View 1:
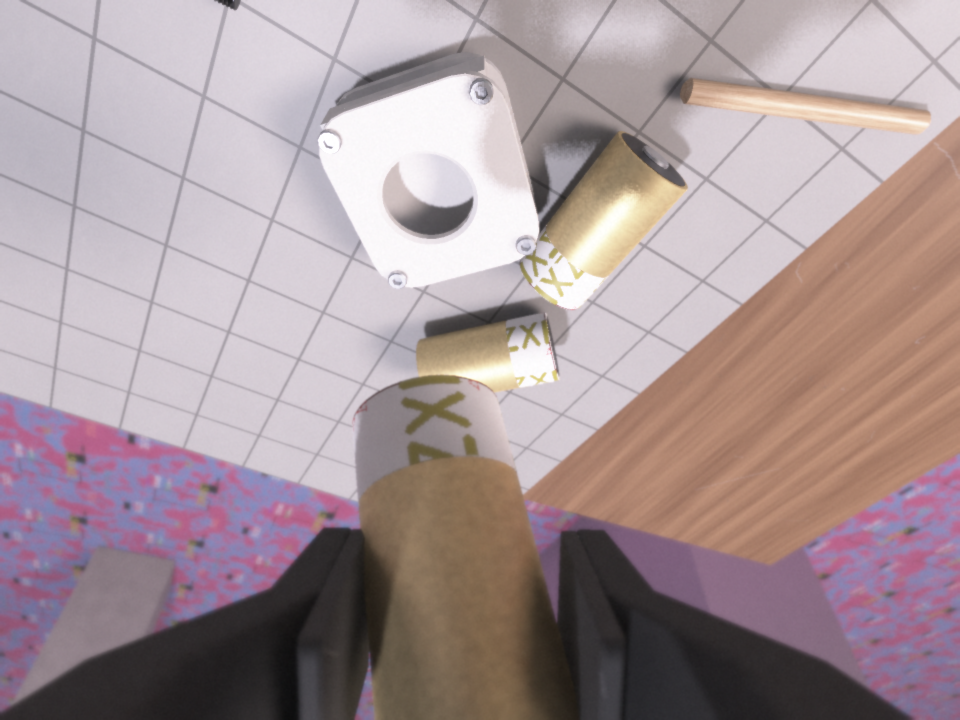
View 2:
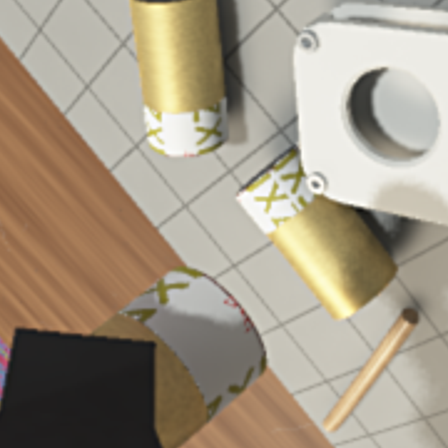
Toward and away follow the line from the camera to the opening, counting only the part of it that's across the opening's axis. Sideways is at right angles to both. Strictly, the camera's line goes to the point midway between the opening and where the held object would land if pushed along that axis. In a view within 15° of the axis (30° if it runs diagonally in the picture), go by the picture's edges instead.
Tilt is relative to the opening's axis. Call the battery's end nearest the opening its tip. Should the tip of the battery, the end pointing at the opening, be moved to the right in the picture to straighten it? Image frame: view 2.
No
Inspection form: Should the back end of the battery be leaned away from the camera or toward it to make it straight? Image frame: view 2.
The back end should be leaned 14° toward the camera.
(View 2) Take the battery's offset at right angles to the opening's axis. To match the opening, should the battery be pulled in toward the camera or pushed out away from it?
Pulled in
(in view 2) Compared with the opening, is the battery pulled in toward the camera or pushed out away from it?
Pushed out
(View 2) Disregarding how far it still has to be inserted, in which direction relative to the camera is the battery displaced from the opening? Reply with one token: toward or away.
away
